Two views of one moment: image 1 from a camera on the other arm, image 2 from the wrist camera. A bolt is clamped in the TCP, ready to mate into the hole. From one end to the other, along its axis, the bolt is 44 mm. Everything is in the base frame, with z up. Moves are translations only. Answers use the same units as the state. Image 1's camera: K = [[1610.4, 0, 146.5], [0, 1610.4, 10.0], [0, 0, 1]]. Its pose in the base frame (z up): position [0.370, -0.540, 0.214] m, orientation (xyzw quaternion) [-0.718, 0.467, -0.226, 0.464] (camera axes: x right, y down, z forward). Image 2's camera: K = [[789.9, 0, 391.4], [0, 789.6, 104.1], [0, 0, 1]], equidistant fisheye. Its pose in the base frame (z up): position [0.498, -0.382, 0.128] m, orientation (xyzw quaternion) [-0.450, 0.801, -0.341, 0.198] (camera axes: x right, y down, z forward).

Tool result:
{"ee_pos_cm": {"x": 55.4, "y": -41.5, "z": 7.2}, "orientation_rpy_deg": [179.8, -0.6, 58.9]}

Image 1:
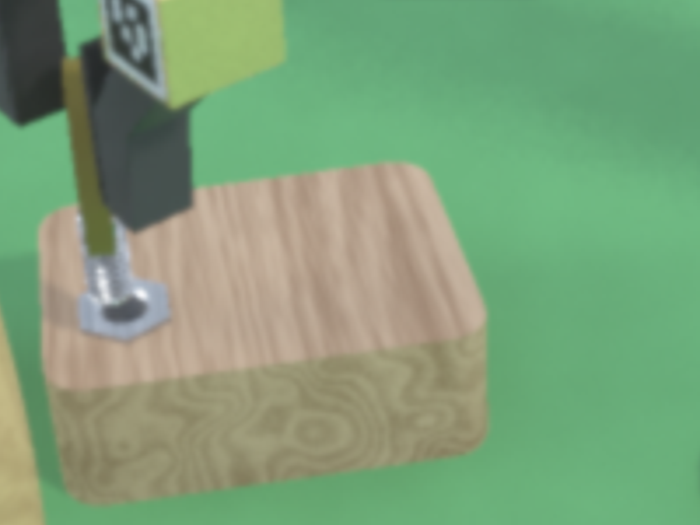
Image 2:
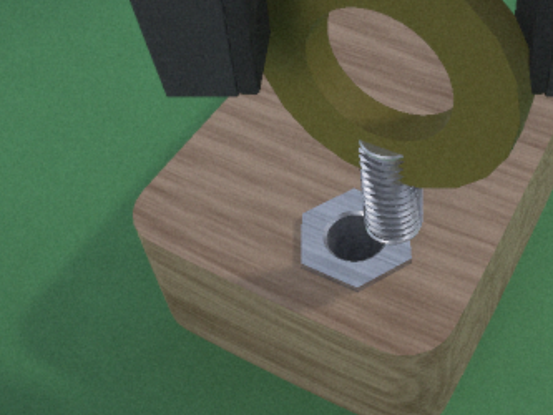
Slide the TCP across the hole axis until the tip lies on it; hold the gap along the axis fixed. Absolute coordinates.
{"x": 56.1, "y": -41.3, "z": 7.2}

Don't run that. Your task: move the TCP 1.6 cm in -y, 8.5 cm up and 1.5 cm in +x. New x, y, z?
{"x": 56.9, "y": -43.1, "z": 15.7}
